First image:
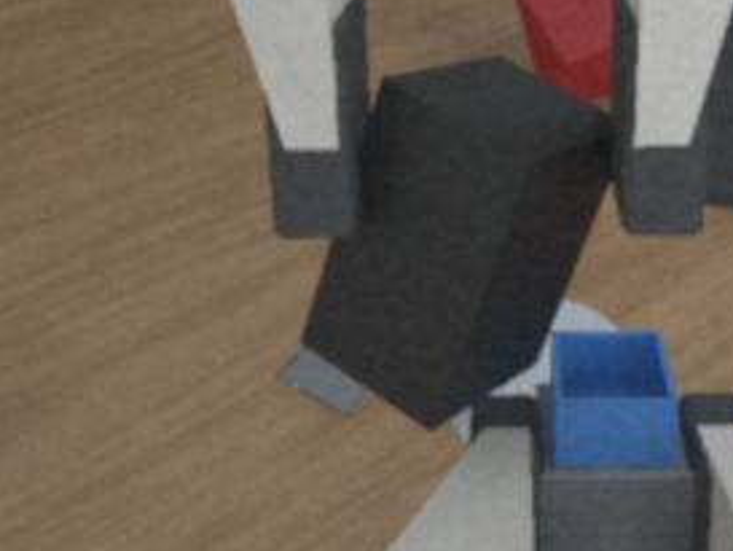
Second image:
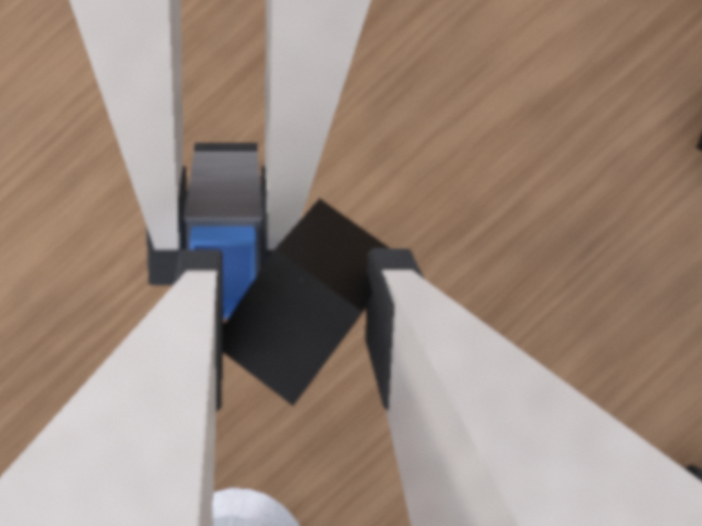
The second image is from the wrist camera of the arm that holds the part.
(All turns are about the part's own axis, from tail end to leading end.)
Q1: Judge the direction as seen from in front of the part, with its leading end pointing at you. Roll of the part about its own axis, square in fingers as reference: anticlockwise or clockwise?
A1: anticlockwise

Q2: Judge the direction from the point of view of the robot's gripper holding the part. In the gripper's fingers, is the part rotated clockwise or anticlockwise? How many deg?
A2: 31.5 deg clockwise

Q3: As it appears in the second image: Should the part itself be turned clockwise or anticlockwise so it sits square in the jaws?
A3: anticlockwise

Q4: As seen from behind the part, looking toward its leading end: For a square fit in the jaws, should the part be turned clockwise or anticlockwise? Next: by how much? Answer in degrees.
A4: 31.5 deg anticlockwise
